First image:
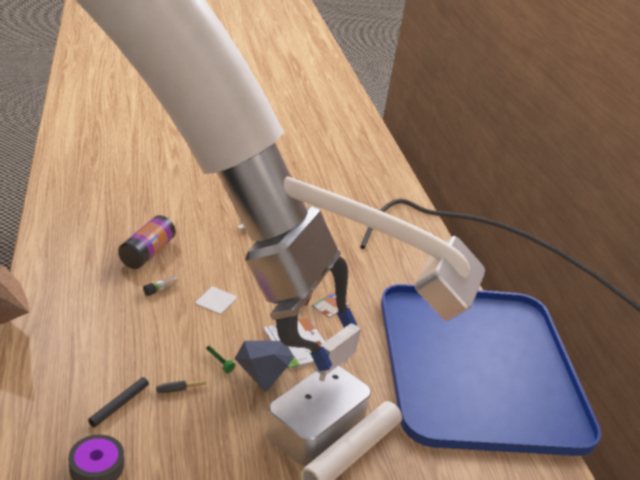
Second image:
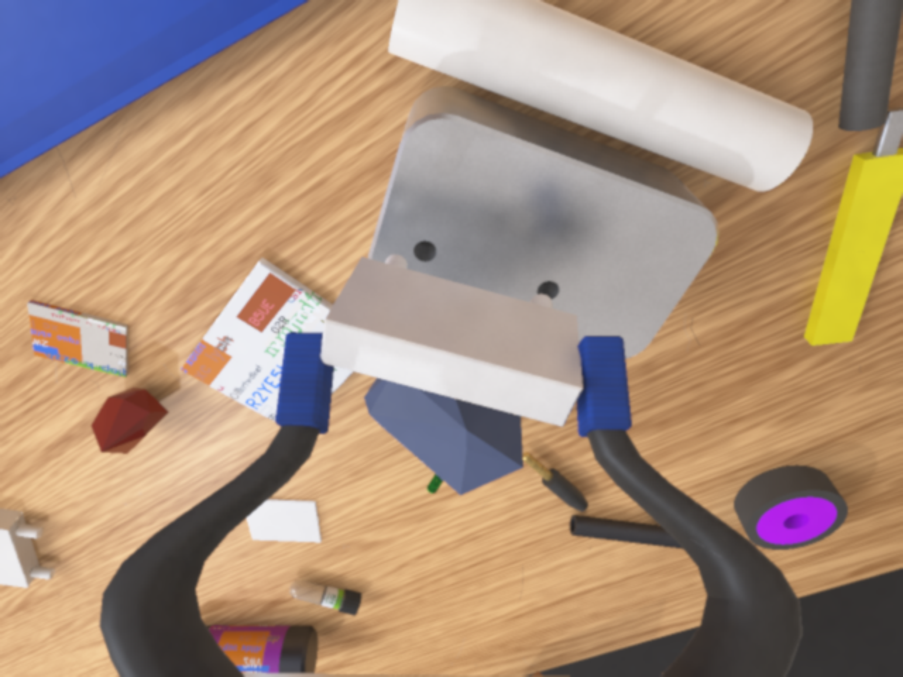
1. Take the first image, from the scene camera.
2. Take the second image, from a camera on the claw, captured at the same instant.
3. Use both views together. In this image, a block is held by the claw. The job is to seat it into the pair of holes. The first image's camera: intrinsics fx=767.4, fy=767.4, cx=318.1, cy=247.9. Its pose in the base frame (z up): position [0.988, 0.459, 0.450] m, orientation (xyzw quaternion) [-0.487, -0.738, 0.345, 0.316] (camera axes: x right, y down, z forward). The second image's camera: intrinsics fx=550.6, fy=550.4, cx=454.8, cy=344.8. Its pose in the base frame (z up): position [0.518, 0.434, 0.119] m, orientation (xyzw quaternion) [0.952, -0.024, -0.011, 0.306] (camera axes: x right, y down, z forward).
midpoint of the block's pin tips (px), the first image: (333, 370)
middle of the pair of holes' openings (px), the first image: (322, 386)
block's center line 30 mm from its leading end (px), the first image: (339, 341)
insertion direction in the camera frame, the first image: [-0.13, 0.82, 0.56]
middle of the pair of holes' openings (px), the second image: (488, 271)
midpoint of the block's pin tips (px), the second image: (469, 282)
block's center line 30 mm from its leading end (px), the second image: (451, 359)
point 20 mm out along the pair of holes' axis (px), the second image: (491, 311)
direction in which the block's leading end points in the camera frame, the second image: [0.13, -0.59, 0.80]
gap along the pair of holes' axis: 17 mm
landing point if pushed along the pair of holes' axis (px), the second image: (468, 251)
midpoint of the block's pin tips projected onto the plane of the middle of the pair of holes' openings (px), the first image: (330, 385)
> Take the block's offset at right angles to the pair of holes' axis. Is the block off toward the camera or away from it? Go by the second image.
toward
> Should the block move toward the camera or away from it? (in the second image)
away
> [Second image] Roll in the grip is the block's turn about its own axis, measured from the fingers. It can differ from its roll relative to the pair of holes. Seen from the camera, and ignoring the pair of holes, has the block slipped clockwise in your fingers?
Yes
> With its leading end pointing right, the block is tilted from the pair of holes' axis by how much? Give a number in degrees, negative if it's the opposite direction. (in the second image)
7
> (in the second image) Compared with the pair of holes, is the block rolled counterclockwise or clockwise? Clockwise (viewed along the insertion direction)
counterclockwise
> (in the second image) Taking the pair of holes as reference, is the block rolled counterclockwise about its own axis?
yes
